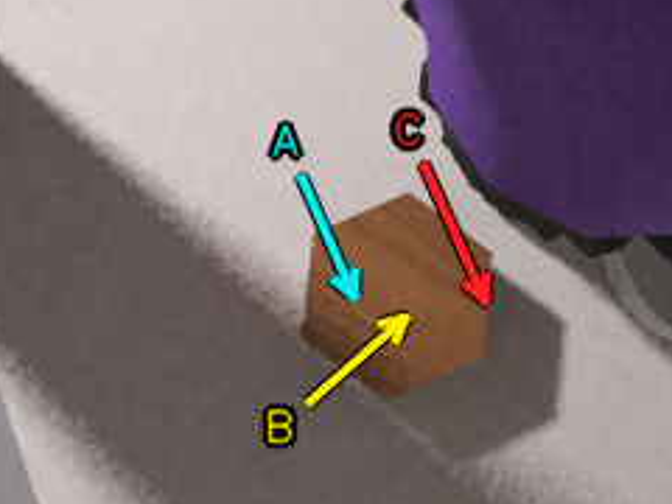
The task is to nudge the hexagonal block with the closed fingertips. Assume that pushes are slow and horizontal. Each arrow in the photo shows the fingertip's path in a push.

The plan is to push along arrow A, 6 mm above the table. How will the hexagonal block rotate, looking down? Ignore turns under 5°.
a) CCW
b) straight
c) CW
a
